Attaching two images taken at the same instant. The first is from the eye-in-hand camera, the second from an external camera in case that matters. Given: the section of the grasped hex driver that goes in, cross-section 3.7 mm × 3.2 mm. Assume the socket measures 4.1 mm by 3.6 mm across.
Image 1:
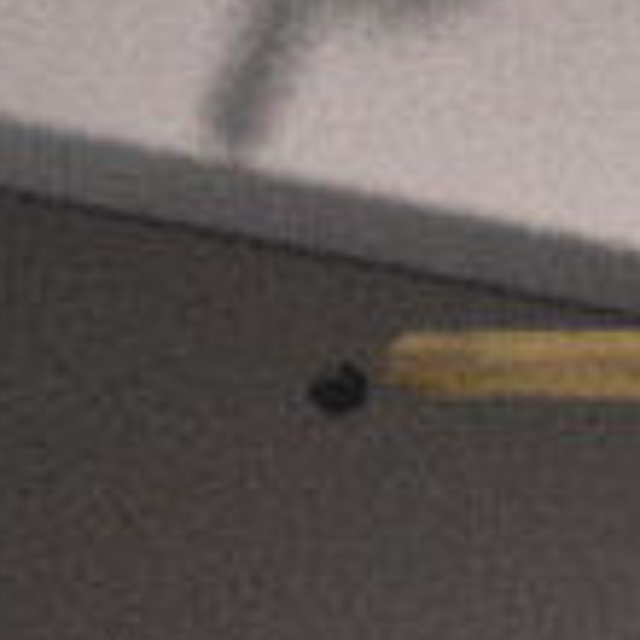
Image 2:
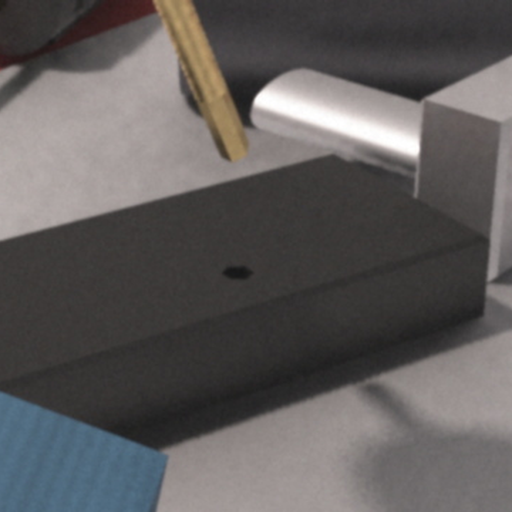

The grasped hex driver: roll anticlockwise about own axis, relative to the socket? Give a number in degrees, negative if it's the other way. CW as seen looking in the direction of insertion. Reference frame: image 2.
11
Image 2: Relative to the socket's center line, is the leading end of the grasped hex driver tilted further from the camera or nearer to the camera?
Further
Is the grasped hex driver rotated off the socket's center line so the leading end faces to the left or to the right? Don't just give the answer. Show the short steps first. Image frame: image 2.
Leading end at (235, 152)
10 mm back along its center line: (210, 90)
If it were straight, that would be at (237, 70)
The difference has a component of 26.6 px to the left
At about 8.8 px/mm, that's 26.6 / 8.8 = 3.0 mm
Its tail end leans asin(3.0 / 10) = 17° that way, so its leading end points to the right
So: Right
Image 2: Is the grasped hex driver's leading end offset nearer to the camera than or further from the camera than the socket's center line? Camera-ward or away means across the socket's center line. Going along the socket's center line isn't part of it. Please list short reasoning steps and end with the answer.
Leading end at (235, 152), socket at (237, 272)
Gap along the axis ≈ 17.5 mm
Pushed straight in, it lands at (233, 285)
Its miss has a component of 12.9 px nearer to the camera
Scale that way ≈ 3.65 px/mm
Offset = 12.9 / 3.65 = 3.5 mm
So: Nearer
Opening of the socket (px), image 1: (339, 388)
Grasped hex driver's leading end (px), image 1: (408, 364)
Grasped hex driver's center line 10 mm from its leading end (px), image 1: (505, 364)
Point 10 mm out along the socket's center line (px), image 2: (239, 198)
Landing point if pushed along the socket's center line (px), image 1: (386, 357)
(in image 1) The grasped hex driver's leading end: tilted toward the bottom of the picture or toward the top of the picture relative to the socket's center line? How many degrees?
1° down
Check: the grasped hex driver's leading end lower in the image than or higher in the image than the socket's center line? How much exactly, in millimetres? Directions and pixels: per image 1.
2.0 mm higher
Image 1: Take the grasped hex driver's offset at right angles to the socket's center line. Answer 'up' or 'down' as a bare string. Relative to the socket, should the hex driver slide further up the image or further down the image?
down
